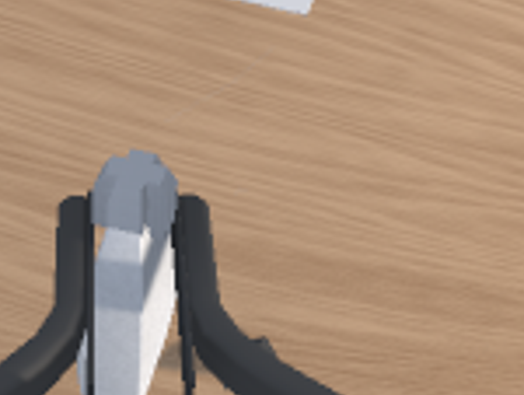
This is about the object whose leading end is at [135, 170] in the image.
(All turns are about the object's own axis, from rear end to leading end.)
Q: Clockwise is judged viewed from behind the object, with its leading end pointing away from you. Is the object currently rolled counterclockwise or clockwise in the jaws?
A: counterclockwise
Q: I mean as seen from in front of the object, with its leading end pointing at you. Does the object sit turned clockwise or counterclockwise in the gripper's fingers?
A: clockwise
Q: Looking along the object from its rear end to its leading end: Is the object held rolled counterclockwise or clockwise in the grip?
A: counterclockwise
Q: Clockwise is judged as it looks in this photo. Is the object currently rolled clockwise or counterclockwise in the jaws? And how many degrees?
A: 18° clockwise
